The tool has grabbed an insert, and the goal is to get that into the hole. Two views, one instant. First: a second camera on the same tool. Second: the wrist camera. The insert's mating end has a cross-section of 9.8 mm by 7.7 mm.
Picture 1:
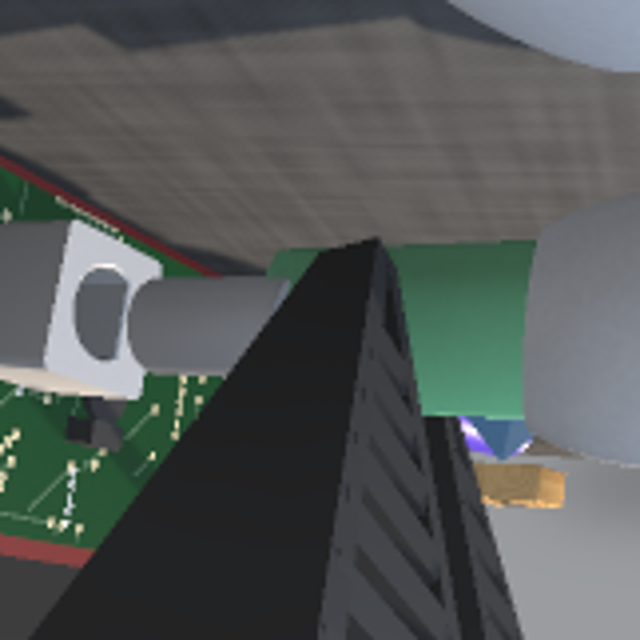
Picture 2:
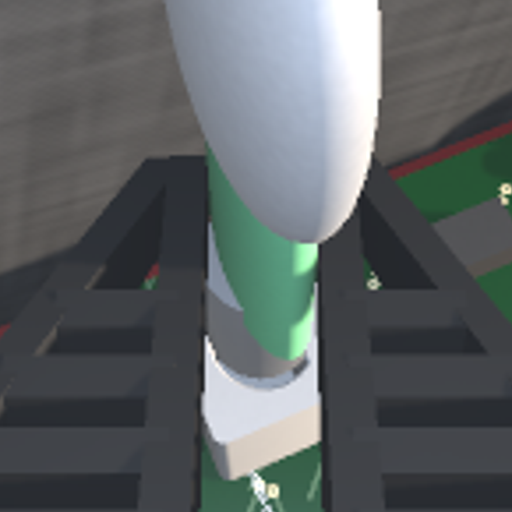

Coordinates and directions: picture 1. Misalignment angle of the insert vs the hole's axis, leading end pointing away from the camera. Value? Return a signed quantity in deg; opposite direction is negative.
-1
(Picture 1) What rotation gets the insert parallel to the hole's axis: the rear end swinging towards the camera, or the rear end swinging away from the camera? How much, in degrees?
1° towards
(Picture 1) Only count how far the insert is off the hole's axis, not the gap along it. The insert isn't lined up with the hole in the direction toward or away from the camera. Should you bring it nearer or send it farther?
Farther
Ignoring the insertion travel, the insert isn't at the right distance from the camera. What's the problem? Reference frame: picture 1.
It's too close to the camera.
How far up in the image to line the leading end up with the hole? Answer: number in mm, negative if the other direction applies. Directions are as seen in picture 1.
1.2
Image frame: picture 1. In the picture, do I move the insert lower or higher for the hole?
Move it higher in the picture.
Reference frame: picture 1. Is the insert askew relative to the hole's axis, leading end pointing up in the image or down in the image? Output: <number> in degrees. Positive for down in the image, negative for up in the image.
0
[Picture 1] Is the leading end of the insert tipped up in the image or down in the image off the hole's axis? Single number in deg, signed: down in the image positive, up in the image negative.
0
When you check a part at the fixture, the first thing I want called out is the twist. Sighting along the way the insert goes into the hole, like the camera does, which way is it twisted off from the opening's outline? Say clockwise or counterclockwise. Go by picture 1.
clockwise
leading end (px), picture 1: (155, 325)
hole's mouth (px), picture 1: (106, 312)
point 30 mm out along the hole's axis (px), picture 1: (352, 315)
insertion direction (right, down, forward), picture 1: [-0.89, 0.07, 0.45]
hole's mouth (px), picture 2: (263, 335)
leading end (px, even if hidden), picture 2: (260, 326)
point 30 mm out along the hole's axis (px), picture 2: (258, 212)
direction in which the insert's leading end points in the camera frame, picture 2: [0.00, 0.55, 0.83]
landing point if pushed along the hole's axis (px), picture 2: (261, 352)
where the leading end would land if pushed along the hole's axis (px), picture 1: (99, 324)
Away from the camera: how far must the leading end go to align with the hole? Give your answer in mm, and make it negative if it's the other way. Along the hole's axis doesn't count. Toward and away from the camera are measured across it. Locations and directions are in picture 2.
1.6
